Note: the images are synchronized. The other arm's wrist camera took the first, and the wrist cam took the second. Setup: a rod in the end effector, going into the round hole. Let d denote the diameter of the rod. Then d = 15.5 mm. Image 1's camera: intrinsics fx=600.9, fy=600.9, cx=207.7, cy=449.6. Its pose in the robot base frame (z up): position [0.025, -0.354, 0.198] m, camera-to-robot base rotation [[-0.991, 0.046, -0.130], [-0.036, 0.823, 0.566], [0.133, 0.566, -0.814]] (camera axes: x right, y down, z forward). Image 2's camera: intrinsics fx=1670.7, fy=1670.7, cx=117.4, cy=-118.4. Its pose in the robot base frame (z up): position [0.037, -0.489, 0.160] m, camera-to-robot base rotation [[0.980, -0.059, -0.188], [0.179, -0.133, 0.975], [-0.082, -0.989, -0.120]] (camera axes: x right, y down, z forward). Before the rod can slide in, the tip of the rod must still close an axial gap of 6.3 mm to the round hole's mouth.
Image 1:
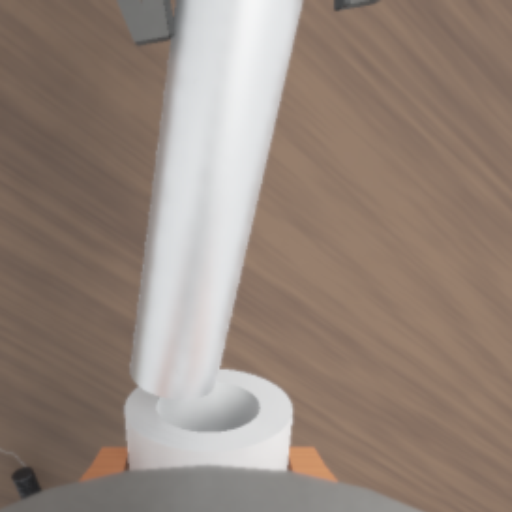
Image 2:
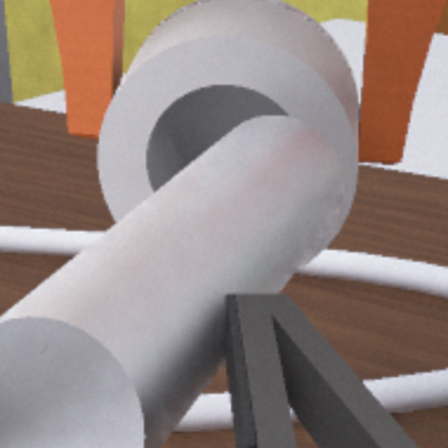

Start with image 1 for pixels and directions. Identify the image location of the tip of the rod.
(173, 375)
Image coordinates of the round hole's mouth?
(208, 405)
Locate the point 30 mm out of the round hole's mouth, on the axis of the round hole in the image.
(209, 239)
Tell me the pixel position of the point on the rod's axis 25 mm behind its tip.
(197, 237)
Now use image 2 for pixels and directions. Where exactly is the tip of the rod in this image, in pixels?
(277, 181)
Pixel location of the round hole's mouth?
(226, 163)
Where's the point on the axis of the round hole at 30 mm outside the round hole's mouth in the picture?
(201, 256)
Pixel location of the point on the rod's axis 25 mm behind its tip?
(219, 240)
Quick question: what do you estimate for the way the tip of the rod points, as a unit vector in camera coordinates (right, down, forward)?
[0.32, -0.07, 0.95]
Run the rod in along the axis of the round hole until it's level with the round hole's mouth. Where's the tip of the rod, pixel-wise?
(280, 164)
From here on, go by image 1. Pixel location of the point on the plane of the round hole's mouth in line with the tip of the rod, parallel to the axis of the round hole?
(174, 406)
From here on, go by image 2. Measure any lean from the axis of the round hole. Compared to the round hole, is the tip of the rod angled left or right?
Right.
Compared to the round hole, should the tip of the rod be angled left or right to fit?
Left.
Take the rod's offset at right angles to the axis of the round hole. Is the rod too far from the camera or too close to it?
Too close to the camera, by 1.4 mm.
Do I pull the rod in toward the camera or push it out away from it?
Push it out away from the camera, 1.4 mm.
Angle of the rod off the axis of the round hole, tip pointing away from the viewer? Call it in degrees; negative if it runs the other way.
2.6
